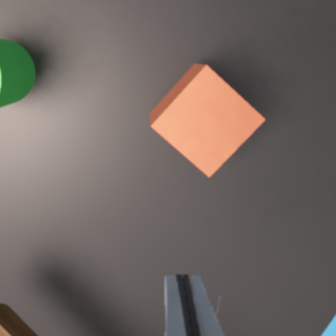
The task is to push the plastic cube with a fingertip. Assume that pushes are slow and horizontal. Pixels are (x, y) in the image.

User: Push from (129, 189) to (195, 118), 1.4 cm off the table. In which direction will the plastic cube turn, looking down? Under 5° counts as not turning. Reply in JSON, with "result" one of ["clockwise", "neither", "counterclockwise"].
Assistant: {"result": "neither"}
